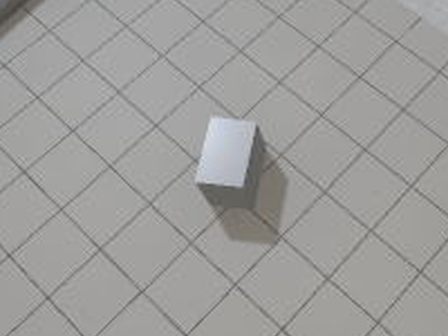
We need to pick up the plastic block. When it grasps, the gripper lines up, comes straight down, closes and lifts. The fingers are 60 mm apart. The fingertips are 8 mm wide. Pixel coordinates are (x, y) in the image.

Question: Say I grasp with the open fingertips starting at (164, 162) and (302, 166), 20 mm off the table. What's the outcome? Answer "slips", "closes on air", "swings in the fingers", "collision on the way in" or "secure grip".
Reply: secure grip
